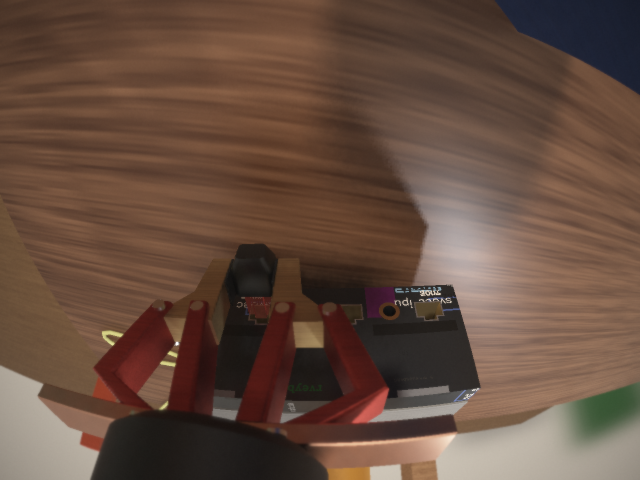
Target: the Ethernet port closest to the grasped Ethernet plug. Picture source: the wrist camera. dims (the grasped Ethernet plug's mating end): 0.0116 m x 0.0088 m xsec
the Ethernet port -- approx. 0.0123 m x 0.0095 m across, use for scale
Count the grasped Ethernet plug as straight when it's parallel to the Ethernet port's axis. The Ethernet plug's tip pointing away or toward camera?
toward

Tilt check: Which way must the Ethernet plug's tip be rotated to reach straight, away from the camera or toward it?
The tip must be rotated 8° away from the camera.

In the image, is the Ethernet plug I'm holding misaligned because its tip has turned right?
No

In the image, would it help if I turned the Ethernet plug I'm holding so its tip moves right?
Yes
